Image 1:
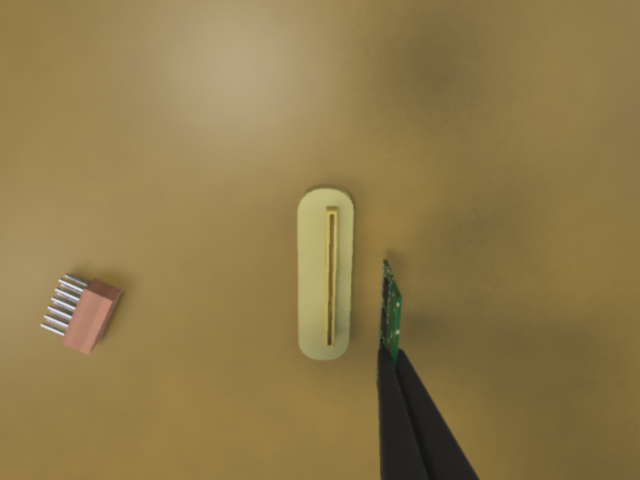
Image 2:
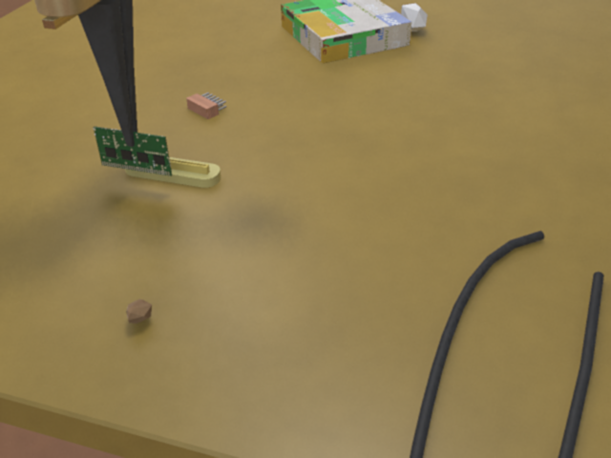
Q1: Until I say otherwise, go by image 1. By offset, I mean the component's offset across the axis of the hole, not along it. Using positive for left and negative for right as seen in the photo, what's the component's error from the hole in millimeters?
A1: -18.1 mm
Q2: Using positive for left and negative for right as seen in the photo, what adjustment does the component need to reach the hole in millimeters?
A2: +18.1 mm
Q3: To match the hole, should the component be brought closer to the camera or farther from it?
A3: Closer
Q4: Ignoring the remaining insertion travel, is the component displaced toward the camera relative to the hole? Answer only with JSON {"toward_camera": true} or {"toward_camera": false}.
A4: {"toward_camera": false}
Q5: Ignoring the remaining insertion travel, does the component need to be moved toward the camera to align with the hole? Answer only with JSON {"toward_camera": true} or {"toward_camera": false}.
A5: {"toward_camera": true}
